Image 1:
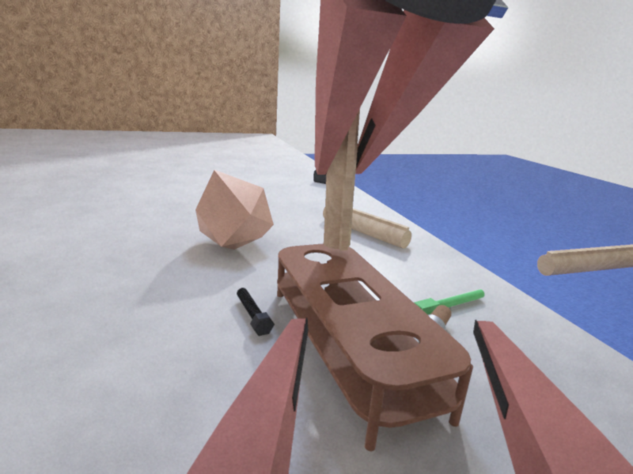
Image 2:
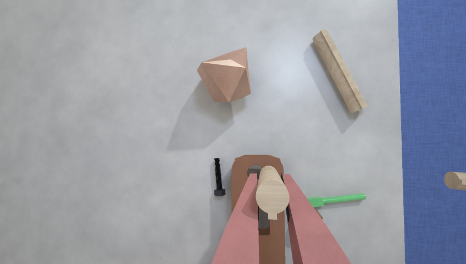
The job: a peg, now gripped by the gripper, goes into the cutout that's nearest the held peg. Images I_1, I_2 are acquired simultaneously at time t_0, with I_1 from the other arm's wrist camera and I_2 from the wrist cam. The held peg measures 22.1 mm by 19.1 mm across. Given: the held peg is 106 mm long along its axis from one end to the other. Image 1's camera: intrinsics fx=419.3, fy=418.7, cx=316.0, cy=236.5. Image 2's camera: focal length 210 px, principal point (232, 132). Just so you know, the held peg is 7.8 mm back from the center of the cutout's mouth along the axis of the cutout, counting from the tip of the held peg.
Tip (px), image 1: (336, 243)
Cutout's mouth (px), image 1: (318, 255)
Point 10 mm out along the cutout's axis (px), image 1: (319, 242)
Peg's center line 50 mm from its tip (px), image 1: (340, 173)
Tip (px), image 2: (268, 174)
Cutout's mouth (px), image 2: (255, 173)
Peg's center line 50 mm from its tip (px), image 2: (269, 181)
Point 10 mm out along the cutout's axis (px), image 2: (255, 174)
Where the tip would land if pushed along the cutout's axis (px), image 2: (268, 173)
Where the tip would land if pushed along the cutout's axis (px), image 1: (335, 253)
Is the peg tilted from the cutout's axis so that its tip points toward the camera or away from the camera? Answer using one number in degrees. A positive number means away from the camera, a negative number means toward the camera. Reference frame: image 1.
+0.8
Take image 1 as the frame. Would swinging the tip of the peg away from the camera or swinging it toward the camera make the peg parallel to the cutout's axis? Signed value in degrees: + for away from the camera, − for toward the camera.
-0.8
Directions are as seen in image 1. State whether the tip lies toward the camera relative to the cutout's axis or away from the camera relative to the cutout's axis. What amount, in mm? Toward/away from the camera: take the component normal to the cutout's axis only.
Away, 6 mm
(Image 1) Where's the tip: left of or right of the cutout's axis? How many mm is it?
Right, 12 mm
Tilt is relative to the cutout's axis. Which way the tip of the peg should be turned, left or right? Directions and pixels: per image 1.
It should be turned to the left.
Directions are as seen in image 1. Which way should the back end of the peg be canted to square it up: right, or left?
It should be canted right.
